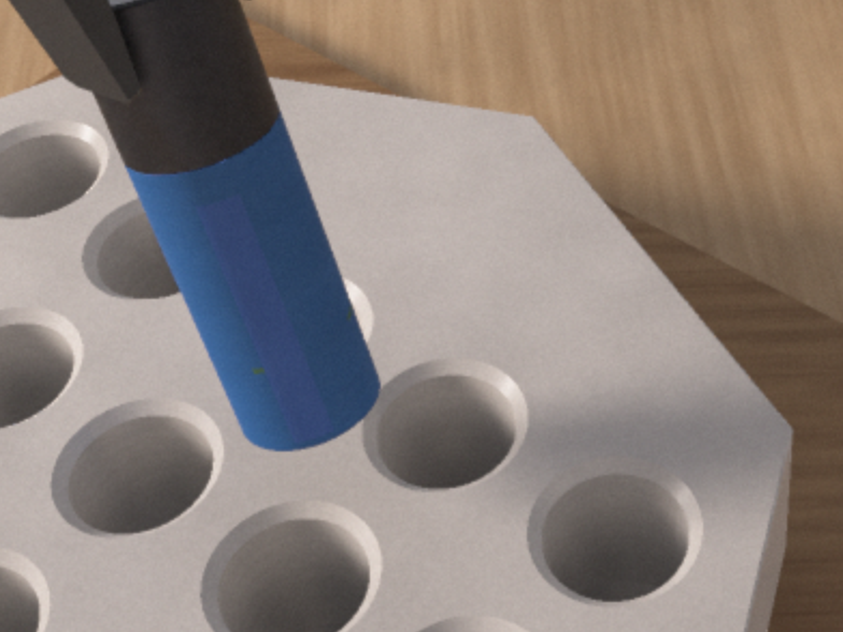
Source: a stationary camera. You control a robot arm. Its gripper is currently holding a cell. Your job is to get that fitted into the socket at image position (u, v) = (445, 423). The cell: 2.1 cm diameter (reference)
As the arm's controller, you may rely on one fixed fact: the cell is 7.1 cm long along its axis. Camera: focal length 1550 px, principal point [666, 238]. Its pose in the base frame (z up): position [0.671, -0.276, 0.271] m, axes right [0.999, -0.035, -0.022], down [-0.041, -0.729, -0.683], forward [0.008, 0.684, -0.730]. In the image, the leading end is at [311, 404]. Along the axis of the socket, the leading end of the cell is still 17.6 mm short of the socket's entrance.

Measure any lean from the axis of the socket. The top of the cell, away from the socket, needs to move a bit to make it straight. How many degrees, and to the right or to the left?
5° to the right
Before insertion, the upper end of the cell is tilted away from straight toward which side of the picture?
Left
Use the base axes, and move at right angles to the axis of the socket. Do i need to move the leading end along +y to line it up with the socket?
Yes
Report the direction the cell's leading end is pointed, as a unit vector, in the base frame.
[0.15, -0.23, -0.96]
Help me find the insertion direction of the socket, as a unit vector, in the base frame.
[0.00, 0.00, -1.00]
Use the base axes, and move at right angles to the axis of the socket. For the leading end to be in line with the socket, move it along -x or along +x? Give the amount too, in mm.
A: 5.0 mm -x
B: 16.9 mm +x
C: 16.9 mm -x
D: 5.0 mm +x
B
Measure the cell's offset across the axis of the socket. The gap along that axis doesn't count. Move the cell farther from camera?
Yes
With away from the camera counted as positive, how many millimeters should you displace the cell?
3.6 mm
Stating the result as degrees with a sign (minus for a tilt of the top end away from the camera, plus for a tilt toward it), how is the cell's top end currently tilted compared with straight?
-15°
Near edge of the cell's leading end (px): [318, 447]
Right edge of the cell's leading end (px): [380, 381]
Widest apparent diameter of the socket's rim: 143 px
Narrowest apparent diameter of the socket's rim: 112 px
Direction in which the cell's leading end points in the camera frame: [0.18, 0.82, 0.55]
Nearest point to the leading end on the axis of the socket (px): [430, 353]
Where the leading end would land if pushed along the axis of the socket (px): [333, 473]
